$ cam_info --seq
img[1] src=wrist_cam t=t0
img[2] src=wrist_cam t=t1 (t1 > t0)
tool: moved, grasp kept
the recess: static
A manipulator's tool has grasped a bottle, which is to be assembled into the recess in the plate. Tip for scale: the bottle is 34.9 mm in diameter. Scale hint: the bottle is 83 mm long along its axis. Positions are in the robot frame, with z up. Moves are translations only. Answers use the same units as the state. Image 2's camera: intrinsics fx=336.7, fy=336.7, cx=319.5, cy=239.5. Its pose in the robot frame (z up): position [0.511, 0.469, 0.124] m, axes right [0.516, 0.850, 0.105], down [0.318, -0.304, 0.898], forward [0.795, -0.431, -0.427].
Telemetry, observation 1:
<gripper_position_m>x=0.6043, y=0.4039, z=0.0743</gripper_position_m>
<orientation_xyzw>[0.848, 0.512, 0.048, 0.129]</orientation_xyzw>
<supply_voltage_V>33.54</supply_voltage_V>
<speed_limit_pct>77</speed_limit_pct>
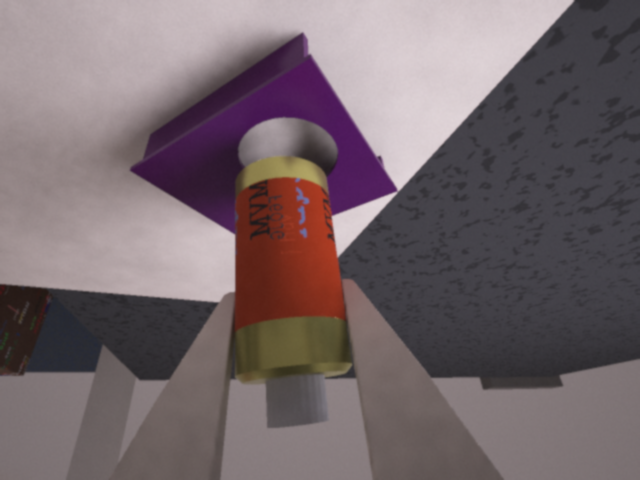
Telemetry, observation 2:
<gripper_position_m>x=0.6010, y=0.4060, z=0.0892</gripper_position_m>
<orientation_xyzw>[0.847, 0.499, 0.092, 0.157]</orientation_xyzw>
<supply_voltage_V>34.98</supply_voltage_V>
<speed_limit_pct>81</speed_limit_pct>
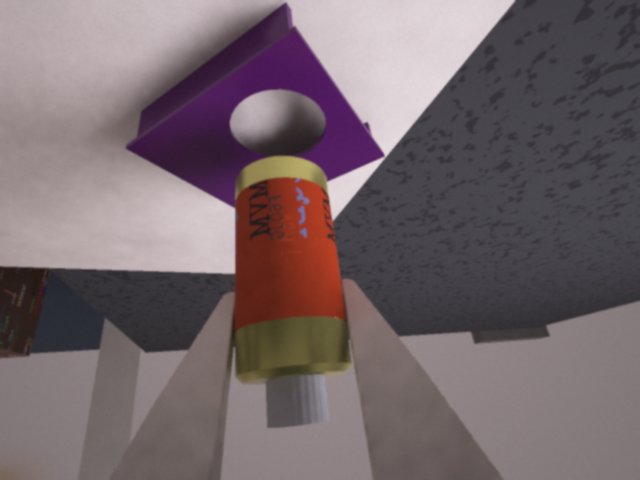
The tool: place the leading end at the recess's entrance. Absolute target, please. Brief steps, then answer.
Now at x=0.6010, y=0.4060, z=0.0892
Move by x=-0.0010, y=0.0011, z=-0.0255
x: 0.6010 - 0.0010 = 0.6000
y: 0.4060 + 0.0011 = 0.4071
z: 0.0892 - 0.0255 = 0.0637
Final answer: x=0.6000, y=0.4071, z=0.0637
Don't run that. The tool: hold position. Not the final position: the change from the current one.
x=0.0000, y=0.0000, z=0.0000
